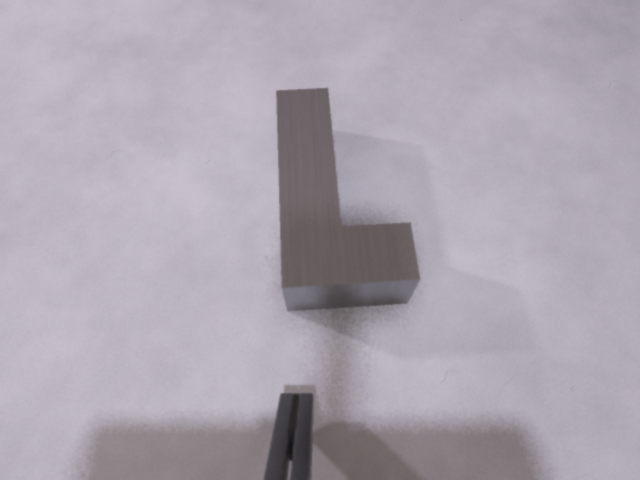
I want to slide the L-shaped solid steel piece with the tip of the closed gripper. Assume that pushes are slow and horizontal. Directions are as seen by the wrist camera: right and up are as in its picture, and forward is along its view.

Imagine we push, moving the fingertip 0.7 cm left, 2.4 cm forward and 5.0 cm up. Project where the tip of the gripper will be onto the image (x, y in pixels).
(284, 273)

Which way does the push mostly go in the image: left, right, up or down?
up

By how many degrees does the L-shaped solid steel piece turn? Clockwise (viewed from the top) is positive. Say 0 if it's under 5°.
9
